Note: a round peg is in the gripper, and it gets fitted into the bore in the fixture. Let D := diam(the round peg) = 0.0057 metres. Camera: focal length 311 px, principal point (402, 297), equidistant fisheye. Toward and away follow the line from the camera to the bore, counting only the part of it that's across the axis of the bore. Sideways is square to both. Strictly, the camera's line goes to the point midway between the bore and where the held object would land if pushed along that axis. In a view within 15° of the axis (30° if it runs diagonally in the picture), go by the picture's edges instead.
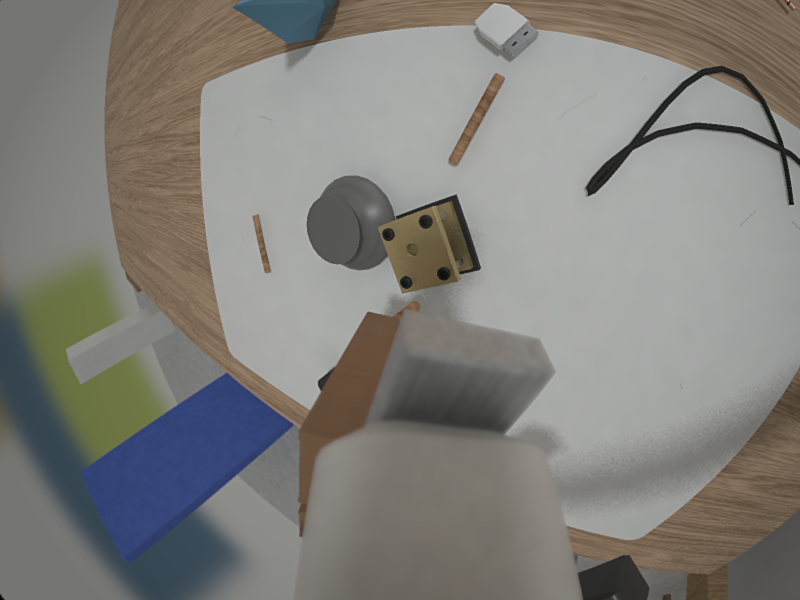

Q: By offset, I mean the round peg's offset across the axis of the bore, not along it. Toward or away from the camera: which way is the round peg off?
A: Away from the camera
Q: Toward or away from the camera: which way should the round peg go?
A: Toward the camera
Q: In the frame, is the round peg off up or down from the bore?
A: down
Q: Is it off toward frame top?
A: No
